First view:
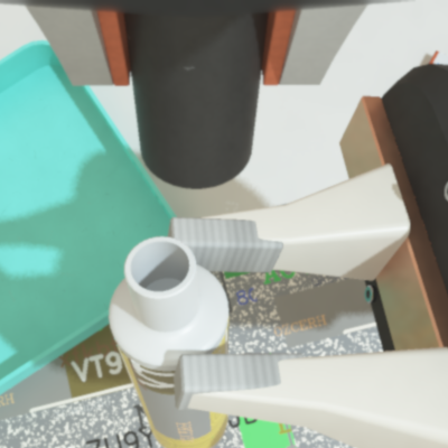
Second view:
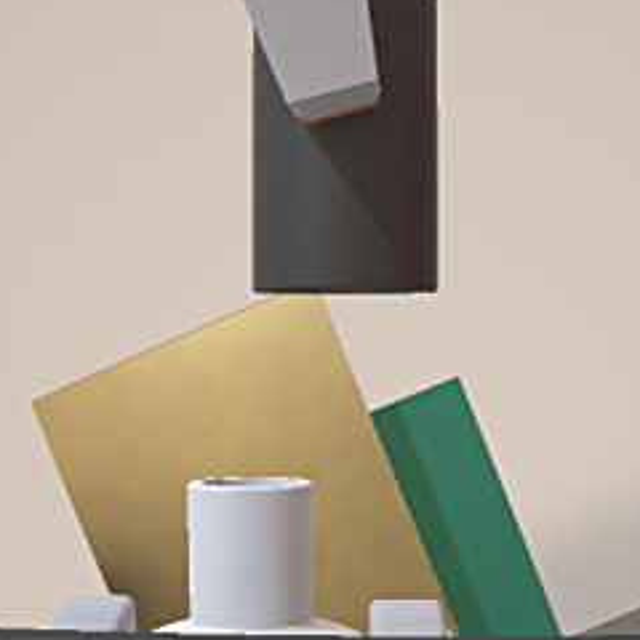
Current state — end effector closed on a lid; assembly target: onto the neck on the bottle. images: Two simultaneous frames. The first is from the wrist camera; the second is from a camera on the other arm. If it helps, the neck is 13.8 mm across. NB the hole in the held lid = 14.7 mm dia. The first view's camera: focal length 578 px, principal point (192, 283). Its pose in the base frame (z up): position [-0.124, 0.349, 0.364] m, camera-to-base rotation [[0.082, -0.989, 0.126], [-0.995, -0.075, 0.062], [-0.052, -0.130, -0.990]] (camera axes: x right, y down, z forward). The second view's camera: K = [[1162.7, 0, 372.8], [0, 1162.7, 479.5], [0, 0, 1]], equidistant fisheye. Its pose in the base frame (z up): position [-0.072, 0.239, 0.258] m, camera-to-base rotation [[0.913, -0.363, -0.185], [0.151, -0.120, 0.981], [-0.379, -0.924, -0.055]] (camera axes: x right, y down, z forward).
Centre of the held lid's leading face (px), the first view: (196, 146)
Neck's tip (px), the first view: (159, 265)
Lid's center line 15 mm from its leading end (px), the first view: (196, 74)
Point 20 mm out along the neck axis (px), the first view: (147, 200)
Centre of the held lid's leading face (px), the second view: (345, 292)
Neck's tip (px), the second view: (250, 482)
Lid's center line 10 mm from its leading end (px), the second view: (345, 194)
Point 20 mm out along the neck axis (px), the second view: (249, 299)
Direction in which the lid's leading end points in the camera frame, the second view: [0.00, 0.99, 0.13]
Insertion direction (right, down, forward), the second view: [0.00, 1.00, 0.09]
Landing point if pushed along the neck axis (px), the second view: (345, 489)
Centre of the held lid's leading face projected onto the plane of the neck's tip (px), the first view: (200, 217)

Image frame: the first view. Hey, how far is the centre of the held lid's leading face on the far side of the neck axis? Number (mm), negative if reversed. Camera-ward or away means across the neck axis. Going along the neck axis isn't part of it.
+10.1

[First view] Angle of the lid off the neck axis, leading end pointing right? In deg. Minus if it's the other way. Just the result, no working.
-3

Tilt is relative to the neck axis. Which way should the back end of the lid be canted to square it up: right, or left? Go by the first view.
It should be canted left.
